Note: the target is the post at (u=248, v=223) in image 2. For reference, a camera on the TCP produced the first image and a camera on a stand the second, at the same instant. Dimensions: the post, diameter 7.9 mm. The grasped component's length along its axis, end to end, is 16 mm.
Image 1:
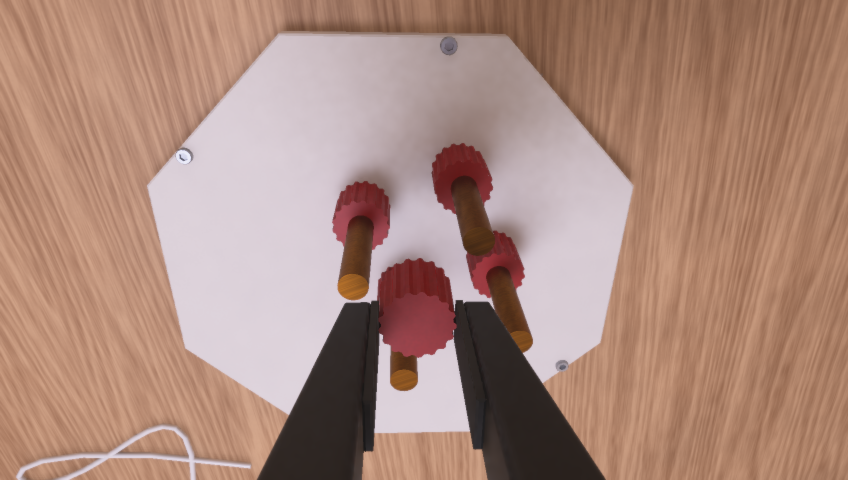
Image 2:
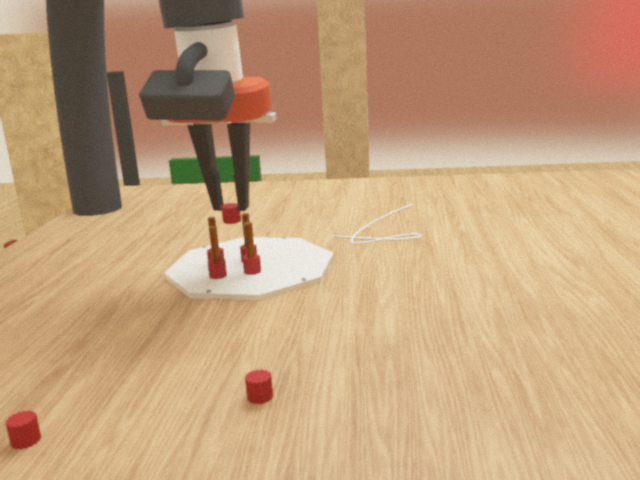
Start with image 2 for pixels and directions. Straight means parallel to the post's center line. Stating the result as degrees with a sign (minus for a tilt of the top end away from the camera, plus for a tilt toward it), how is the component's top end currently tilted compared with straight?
+2°

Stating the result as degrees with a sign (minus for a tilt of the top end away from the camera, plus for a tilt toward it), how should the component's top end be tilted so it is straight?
-2°

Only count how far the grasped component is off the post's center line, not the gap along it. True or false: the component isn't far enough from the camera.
False

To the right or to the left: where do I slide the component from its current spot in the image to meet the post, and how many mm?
To the right, 15 mm

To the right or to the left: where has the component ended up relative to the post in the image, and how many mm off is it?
To the left, 15 mm

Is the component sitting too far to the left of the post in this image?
Yes
